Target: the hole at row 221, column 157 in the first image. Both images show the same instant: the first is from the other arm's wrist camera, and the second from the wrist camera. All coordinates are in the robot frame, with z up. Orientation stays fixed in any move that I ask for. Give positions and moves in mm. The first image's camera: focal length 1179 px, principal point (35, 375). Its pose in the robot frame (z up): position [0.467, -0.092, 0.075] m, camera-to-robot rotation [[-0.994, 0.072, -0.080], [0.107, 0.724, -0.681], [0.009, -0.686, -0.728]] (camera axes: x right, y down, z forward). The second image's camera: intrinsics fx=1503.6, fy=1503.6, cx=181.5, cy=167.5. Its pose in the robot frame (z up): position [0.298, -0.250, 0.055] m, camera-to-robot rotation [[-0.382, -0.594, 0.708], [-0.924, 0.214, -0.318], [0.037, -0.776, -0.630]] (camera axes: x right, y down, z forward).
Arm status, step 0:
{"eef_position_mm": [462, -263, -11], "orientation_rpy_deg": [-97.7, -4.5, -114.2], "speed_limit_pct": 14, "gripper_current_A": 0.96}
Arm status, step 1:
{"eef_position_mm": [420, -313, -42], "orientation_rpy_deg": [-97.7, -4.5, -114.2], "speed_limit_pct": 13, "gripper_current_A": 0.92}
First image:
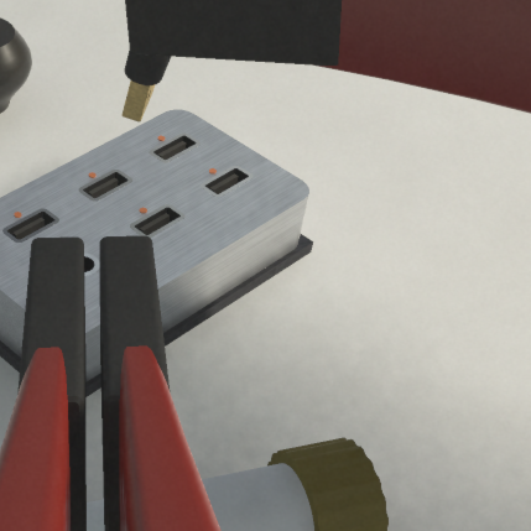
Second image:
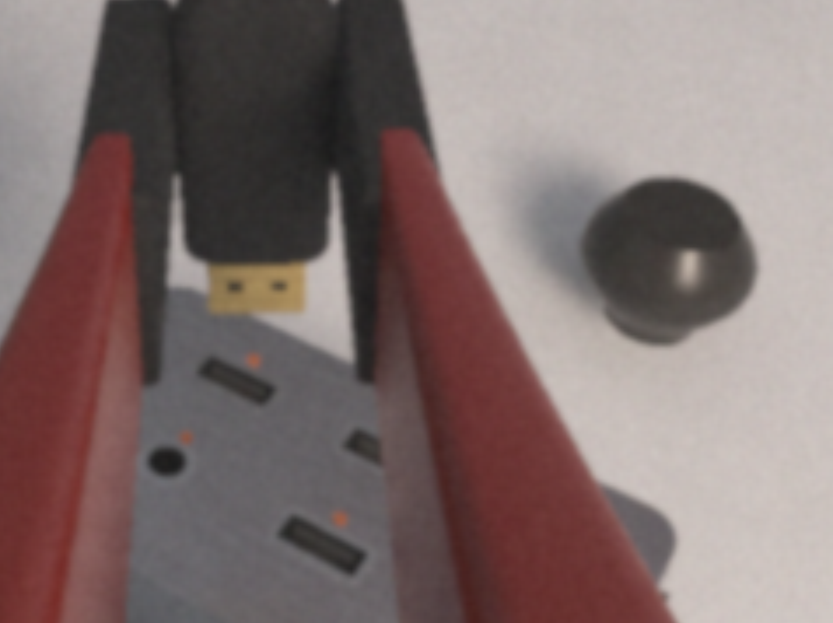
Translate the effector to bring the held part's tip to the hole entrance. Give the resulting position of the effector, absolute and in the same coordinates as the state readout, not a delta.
[410, -322, -84]
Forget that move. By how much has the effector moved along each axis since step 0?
[-42, -50, -31]
